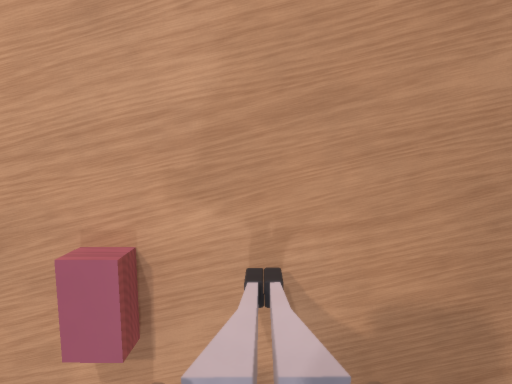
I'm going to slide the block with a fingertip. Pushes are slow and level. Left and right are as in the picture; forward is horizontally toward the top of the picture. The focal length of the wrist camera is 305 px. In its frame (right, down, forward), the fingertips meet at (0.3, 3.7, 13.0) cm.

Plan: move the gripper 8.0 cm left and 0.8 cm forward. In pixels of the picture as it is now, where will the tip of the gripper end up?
(77, 260)

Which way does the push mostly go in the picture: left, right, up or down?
left

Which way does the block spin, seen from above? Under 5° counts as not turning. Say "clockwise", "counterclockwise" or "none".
counterclockwise

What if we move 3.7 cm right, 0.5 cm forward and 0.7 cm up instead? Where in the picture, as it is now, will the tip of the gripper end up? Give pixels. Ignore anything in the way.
(355, 274)

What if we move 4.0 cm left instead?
(170, 278)
